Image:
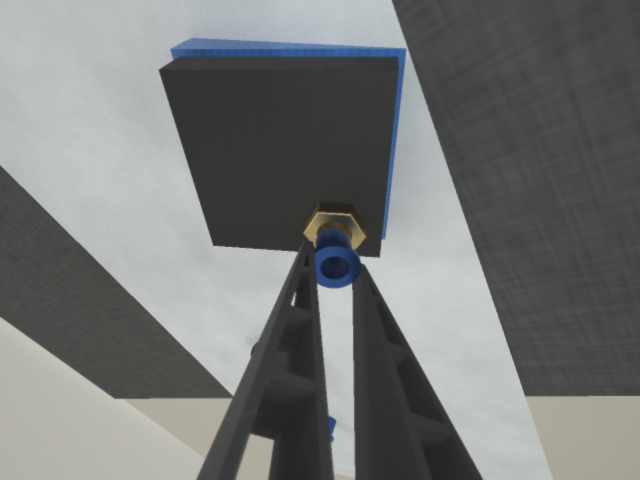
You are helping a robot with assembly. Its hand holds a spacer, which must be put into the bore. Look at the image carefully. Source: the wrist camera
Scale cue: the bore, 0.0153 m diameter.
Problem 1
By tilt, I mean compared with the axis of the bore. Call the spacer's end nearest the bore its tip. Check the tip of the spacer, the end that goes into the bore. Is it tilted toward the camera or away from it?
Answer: Away from it

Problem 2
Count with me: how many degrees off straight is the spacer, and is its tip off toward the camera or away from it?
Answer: 9 degrees, away from the camera.

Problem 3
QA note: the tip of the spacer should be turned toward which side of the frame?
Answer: Right

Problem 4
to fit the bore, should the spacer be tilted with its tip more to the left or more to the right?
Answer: right
